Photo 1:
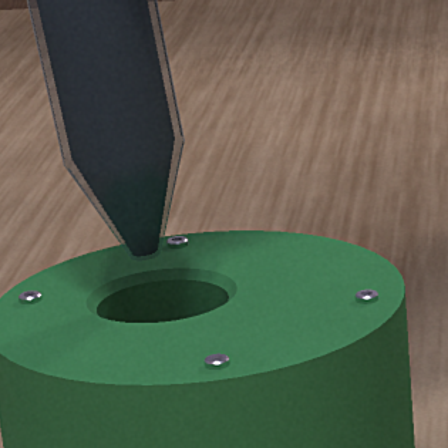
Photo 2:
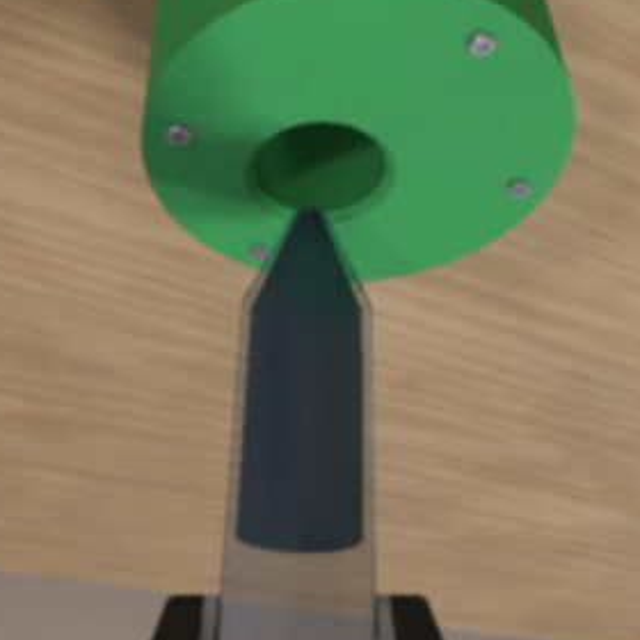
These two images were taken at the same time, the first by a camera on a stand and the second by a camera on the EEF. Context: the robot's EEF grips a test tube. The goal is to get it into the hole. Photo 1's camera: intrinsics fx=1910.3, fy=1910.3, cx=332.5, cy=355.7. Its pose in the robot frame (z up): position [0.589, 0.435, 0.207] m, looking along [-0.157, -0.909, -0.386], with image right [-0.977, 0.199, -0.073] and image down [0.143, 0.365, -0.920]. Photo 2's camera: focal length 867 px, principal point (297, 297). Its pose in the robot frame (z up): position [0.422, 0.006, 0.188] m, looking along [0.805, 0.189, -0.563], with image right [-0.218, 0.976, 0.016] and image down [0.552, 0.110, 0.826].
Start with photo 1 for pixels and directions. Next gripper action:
Tilt the test tube's back end 5° right, pivoting on its tip. Move the test tube 2.4 mm right and 1.8 mm towards the camera. Then slide it straight in.
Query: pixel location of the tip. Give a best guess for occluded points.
(145, 255)
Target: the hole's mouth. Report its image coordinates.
(161, 294)
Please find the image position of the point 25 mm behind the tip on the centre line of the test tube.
(122, 145)
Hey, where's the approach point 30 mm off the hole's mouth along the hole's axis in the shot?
(146, 162)
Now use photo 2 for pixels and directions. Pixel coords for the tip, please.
(309, 213)
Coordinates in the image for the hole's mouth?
(319, 176)
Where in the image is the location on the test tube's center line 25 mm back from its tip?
(306, 316)
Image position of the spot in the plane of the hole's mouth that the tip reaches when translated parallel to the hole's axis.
(308, 182)
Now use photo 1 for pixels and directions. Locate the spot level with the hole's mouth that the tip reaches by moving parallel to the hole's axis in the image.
(150, 293)
